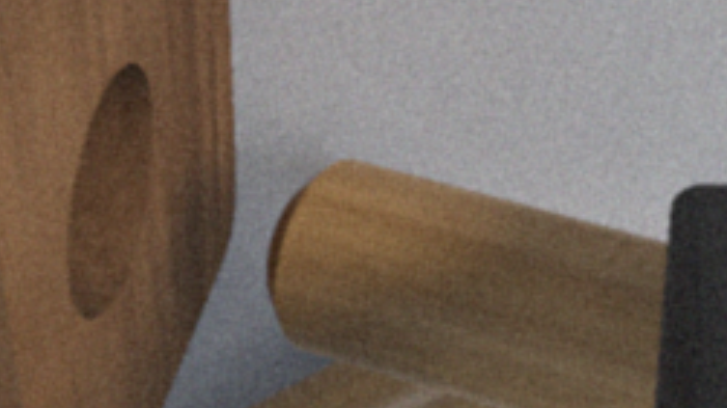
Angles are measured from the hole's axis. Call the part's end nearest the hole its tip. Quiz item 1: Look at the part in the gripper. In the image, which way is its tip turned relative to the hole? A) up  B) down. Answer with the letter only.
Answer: A
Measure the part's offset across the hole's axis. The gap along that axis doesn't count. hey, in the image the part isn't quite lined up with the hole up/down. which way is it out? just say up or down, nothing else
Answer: down
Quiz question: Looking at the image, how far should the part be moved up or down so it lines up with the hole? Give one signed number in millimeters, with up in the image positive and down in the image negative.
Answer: +1.2 mm
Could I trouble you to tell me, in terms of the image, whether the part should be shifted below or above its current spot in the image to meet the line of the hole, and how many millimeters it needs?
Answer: Above, 1.2 mm
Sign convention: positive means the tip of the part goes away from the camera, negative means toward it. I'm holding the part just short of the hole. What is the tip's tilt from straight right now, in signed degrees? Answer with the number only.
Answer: 18.1
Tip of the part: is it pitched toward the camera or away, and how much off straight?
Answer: Away, 18.1°
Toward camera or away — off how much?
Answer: 10.8 mm away from the camera.
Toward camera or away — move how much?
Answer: 10.8 mm toward the camera.
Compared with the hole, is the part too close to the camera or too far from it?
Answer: Too far
